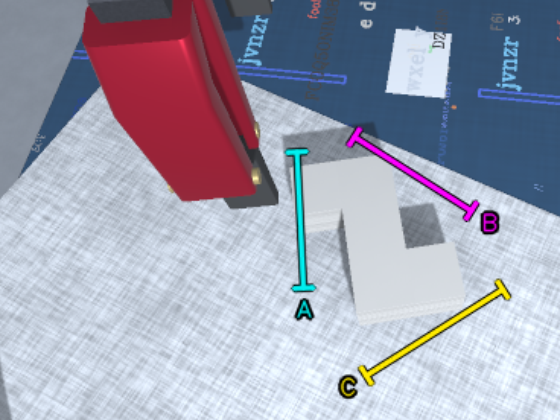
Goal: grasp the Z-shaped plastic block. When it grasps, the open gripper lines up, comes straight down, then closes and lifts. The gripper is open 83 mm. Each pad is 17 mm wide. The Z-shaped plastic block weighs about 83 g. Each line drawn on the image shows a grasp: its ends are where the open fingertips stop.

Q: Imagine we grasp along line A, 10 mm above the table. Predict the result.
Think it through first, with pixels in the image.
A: Open fingertips: [296, 152] and [303, 288]
Way in: clear.
The fingers overlap it by 14 mm from their tips.
Width at the pads: 29 mm
Once gripped, the pads press on it head-on.
Weight: about 83 g
Center of mass: [374, 237], 46 mm horizontally from the middle of where it's gripped
The pads can hold that.
Answer: It's held firmly, and lifts cleanly.
